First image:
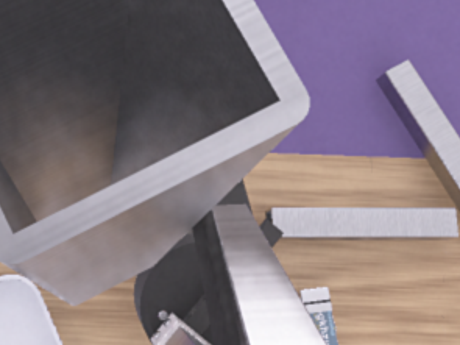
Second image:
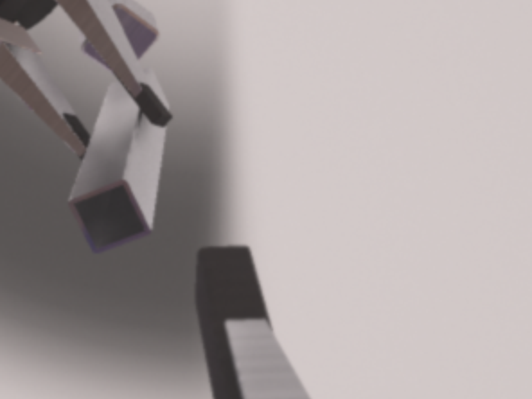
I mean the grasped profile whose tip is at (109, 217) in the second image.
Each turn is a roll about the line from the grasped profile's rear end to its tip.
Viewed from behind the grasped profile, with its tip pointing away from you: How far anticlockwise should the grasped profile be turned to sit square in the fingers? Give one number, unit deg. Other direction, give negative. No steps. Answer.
-24
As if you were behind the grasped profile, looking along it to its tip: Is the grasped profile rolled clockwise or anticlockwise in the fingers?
anticlockwise
